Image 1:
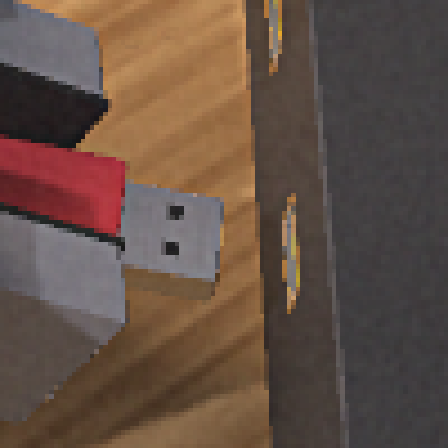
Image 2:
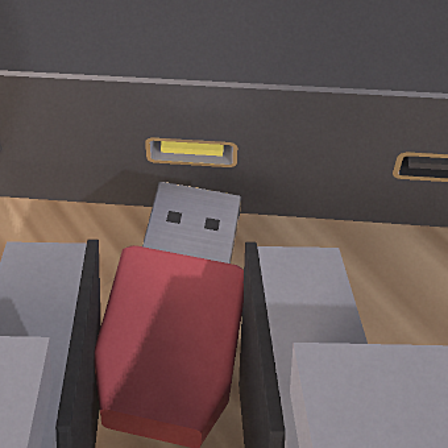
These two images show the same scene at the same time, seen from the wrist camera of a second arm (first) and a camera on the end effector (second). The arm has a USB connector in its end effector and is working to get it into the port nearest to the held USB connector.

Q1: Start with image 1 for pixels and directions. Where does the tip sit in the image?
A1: (217, 250)
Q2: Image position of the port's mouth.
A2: (290, 253)
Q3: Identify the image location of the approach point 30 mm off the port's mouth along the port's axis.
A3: (36, 239)
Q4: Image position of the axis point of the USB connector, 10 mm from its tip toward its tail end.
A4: (132, 235)
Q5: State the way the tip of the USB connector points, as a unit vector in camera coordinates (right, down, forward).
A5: [0.98, 0.18, 0.02]
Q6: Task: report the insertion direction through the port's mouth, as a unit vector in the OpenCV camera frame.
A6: [1.00, 0.05, 0.02]
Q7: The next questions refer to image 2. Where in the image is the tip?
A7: (199, 196)
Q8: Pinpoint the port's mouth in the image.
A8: (191, 152)
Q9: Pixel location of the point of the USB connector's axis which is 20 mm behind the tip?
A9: (172, 324)
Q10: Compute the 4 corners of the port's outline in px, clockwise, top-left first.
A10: (149, 140), (233, 145), (232, 164), (151, 159)
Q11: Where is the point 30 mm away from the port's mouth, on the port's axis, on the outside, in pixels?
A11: (174, 344)
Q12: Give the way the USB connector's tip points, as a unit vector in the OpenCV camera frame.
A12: [0.22, -0.66, 0.72]
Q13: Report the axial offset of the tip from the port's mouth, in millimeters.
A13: 9 mm
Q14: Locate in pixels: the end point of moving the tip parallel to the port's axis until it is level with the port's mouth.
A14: (203, 145)
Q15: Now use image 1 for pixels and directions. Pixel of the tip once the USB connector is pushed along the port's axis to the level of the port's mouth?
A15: (295, 255)
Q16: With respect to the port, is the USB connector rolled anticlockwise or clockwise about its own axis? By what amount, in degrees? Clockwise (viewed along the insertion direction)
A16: Clockwise, 2 degrees
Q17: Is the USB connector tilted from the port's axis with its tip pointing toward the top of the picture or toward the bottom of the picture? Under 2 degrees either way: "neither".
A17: Down
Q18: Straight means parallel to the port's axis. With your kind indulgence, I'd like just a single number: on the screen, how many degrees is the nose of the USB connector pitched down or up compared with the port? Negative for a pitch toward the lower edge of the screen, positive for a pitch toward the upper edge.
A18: -7°
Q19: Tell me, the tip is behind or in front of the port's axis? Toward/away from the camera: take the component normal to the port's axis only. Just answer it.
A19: In front
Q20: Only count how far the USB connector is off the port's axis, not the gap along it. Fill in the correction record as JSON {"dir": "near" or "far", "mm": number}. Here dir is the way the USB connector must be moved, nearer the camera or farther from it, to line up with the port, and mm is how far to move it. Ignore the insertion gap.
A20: {"dir": "far", "mm": 3}
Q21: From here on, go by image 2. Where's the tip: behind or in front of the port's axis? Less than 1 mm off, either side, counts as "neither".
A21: In front
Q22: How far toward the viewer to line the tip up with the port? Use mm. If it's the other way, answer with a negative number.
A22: -2
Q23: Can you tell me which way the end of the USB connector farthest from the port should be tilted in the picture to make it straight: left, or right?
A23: Right
